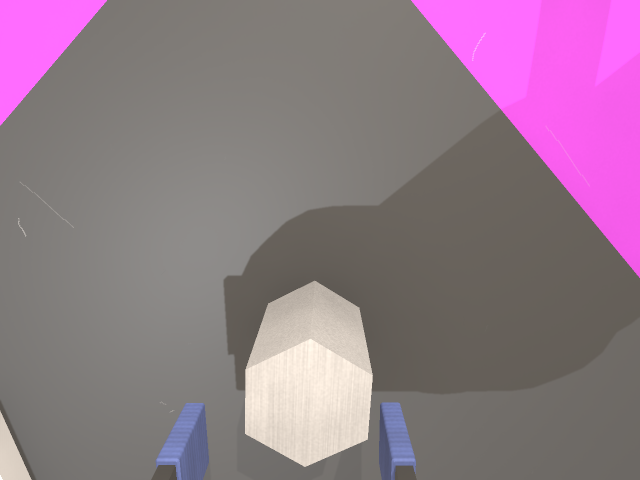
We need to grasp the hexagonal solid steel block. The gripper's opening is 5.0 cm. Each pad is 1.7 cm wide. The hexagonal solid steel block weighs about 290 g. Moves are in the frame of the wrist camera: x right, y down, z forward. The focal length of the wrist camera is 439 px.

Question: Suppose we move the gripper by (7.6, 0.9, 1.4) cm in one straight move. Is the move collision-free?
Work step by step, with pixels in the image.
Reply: Path of the gripper's tip: (293, 432) to (529, 441)
Height above the table: 3.0 cm to 1.7 cm
After 2.1 cm, a finger hits the hexagonal solid steel block at (268, 446).
Answer: No
